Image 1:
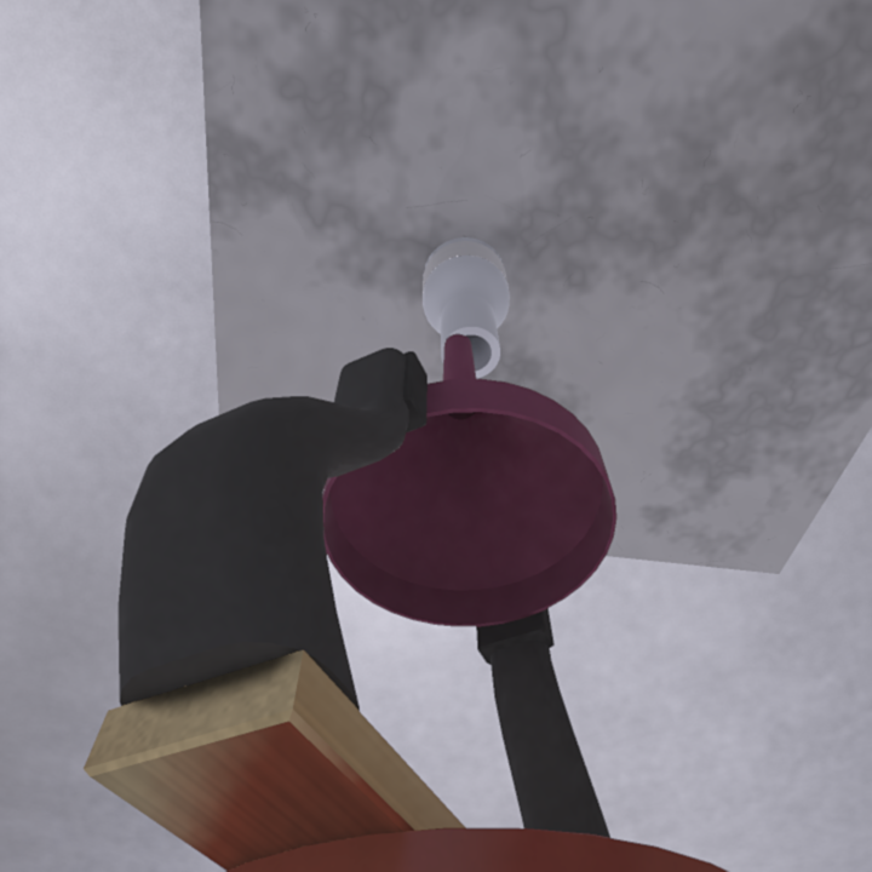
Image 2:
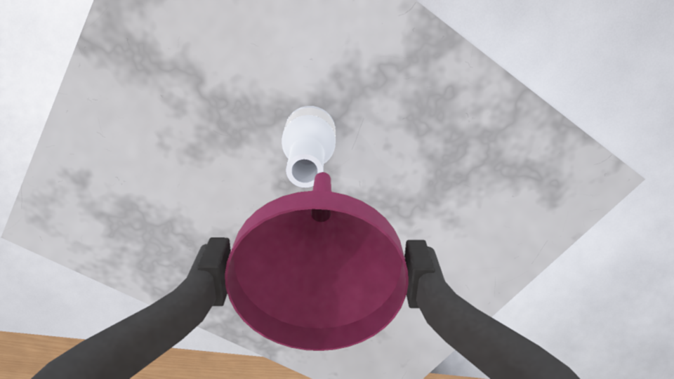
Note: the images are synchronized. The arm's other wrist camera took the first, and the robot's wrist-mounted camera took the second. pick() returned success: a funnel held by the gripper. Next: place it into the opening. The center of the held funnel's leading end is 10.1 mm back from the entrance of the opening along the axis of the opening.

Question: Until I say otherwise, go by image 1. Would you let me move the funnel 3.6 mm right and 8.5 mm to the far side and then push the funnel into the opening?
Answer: Yes. It's already straight, so go ahead.
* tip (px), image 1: x=457, y=345
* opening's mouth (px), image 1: x=470, y=353
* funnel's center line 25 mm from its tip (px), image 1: x=460, y=392
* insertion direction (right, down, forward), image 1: [0.00, -0.58, 0.81]
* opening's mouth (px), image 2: x=304, y=171
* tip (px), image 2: x=322, y=179
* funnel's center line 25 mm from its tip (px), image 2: x=321, y=205
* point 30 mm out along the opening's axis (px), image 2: x=300, y=200
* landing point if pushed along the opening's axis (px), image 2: x=323, y=170
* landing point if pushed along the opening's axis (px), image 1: x=456, y=329
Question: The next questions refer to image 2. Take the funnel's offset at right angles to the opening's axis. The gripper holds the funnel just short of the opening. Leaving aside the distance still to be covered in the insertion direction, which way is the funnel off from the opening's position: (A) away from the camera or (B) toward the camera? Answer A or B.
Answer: B
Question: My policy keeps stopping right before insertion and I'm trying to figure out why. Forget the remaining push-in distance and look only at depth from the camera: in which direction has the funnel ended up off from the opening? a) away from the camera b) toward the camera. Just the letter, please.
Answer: b
